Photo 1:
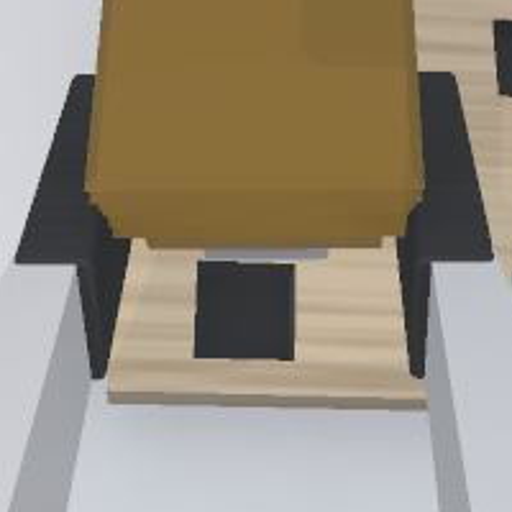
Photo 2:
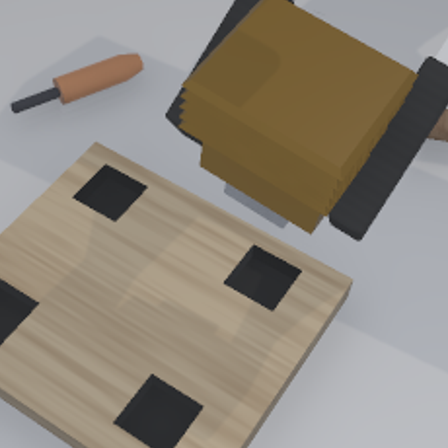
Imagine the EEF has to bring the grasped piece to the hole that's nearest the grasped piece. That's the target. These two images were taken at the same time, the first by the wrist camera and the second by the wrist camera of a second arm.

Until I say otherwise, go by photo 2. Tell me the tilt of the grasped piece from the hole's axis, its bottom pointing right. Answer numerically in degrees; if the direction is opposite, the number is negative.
-5
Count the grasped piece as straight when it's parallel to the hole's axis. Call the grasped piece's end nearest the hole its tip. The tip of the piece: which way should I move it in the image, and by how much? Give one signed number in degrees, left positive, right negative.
-5°
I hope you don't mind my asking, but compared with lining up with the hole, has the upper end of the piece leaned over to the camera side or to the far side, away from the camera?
Camera side
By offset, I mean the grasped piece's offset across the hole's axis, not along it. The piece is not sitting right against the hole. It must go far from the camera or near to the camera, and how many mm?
Far from the camera, by 2.5 mm.
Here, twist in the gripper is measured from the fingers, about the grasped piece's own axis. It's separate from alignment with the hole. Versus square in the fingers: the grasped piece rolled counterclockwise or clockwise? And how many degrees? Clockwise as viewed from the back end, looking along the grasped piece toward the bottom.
0 degrees
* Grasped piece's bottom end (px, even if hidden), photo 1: [267, 206]
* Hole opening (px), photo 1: [245, 309]
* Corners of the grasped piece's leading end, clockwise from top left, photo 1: [212, 155], [323, 155], [324, 258], [208, 259]
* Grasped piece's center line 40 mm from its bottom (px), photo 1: [256, 58]
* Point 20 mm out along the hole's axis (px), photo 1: [254, 274]
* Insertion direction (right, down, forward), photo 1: [-0.12, 0.44, 0.89]
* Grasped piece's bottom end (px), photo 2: [271, 188]
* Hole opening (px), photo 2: [262, 276]
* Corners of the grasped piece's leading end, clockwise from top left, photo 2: [261, 150], [315, 183], [281, 228], [225, 194]
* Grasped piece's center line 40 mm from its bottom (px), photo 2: [303, 77]
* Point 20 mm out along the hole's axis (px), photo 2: [268, 237]
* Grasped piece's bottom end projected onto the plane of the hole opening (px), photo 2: [257, 283]
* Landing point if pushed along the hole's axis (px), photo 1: [246, 294]
